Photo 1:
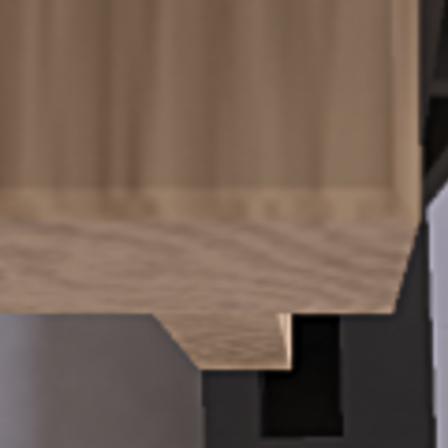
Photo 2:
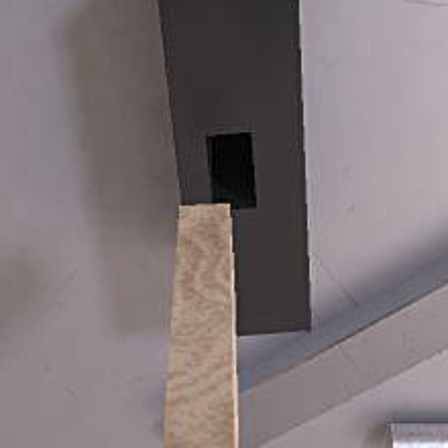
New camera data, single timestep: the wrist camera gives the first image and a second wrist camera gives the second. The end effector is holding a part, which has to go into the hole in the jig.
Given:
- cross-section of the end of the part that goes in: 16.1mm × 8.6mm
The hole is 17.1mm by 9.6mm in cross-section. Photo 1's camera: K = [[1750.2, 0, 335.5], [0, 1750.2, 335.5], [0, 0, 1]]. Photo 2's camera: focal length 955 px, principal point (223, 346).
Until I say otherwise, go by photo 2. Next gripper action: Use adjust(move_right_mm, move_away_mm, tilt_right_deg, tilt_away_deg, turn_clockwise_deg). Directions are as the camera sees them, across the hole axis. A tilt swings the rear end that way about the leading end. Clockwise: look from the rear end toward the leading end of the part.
adjust(4.9, 2.0, 1, -3, -2)
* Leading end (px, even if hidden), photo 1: (246, 286)
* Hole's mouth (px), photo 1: (299, 364)
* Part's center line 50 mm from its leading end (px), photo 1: (210, 183)
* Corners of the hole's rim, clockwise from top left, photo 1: (256, 292), (338, 290), (343, 436), (259, 438)
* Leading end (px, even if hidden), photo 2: (207, 243)
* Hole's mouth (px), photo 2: (231, 172)
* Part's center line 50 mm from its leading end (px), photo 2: (204, 430)
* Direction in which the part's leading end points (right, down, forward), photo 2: [0.00, -0.59, 0.81]
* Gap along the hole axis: 37 mm
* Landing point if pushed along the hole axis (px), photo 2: (207, 164)
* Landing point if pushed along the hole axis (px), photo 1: (257, 345)
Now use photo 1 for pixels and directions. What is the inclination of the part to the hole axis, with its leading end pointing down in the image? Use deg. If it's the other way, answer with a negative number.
-3
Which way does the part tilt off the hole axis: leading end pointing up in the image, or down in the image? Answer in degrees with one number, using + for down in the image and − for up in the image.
-3
